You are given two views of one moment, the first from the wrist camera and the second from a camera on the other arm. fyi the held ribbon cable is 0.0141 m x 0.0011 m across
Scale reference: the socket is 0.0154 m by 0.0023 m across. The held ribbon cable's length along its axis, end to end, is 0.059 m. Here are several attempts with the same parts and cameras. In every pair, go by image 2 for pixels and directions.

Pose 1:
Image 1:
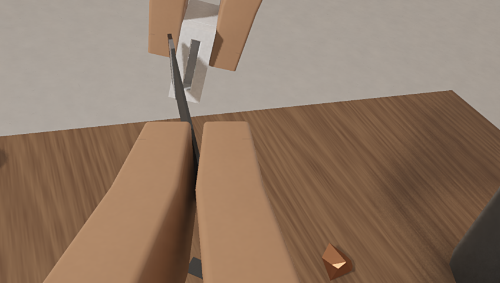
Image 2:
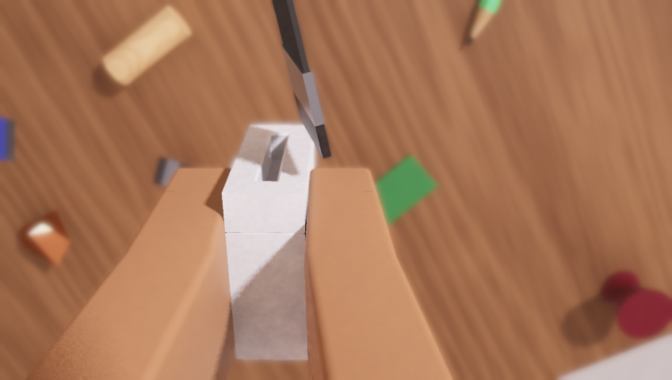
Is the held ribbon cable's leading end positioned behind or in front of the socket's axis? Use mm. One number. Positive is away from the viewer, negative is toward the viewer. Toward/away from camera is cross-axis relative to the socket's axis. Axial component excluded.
-3.1

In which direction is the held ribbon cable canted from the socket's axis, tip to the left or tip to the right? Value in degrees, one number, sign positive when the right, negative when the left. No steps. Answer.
12

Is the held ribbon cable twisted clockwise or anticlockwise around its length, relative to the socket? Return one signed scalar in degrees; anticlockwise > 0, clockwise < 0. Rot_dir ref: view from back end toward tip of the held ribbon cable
14

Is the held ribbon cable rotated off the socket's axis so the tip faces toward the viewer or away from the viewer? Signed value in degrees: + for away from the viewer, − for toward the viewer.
2

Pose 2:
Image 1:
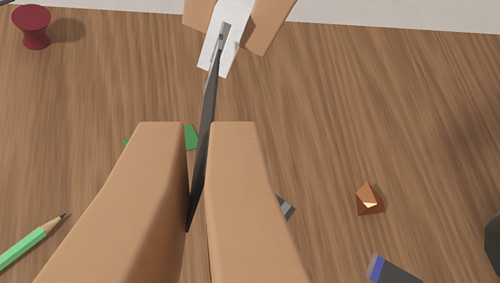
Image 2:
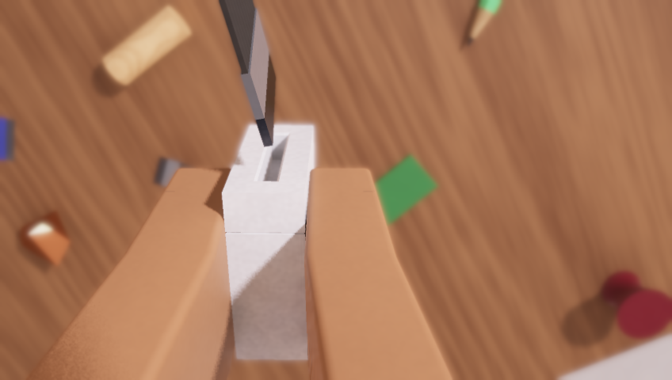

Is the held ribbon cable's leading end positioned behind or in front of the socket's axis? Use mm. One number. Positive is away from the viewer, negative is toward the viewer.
-0.2

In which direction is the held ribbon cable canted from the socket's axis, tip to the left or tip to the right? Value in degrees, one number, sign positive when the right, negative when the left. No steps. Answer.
12

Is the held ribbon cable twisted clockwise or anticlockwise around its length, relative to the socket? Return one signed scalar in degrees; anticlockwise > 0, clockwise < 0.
2

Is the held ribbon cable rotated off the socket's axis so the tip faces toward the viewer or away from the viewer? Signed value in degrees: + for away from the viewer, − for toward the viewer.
17

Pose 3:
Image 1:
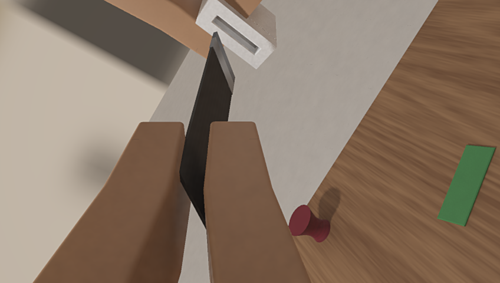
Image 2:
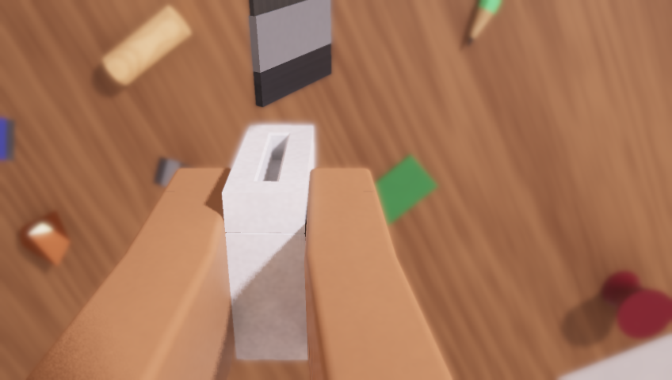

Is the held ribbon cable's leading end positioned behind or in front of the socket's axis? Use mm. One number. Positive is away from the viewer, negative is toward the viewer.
-1.4

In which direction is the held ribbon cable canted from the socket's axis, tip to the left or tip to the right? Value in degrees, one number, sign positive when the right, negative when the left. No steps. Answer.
1

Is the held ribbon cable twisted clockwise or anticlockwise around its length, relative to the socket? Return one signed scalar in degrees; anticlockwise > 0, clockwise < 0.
-32

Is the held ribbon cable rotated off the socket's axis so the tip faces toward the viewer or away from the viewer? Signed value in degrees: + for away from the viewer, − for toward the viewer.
2

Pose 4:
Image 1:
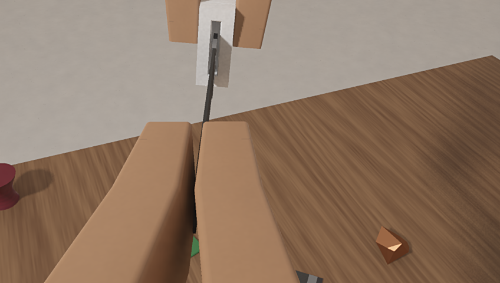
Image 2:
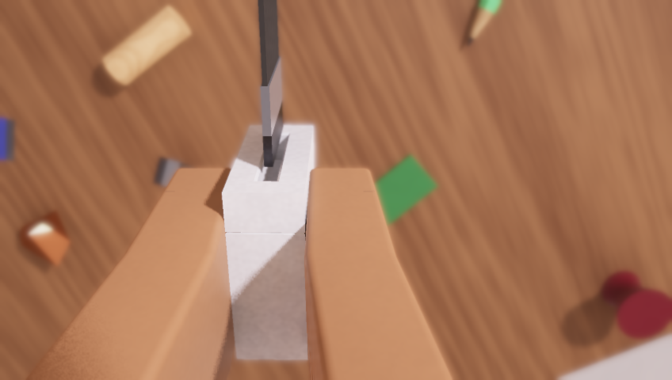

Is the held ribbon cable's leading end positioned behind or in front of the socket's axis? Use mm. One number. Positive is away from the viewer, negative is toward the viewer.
2.3

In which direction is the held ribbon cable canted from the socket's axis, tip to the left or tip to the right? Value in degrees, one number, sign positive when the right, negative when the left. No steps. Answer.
0

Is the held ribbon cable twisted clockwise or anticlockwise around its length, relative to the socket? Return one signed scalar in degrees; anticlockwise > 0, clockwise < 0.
0

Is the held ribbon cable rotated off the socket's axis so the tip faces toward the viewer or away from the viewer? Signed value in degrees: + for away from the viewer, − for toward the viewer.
0

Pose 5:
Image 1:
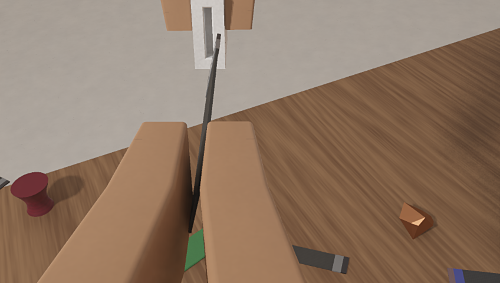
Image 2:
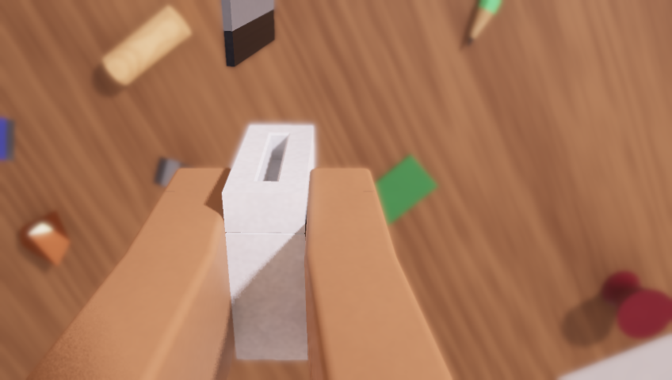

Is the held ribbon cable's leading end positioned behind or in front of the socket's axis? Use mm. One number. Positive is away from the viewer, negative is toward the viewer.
2.2

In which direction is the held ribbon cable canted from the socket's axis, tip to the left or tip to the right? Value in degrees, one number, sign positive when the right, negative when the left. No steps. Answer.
0

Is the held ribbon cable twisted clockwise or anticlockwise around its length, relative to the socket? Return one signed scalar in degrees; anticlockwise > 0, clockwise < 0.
-13

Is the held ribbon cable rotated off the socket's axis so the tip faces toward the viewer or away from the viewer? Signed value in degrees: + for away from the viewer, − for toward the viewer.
0

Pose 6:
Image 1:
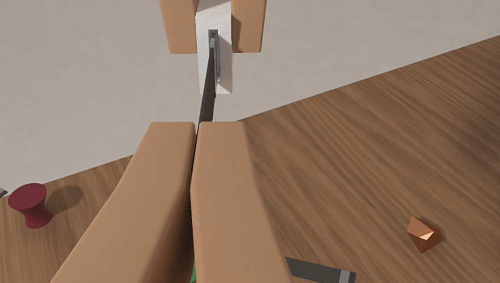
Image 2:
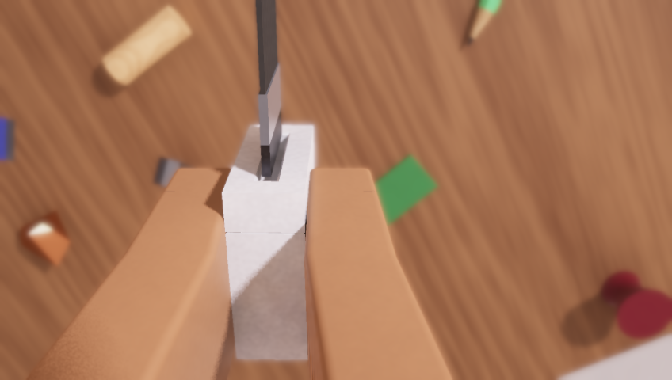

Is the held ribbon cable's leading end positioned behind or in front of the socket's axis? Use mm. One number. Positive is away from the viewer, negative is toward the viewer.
-0.1

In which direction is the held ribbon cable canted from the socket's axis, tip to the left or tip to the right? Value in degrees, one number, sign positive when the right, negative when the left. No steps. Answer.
0

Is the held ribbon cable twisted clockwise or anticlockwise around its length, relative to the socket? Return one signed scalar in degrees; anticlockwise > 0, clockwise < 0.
0

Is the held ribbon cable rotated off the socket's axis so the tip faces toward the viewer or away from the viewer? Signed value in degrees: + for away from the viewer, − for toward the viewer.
0
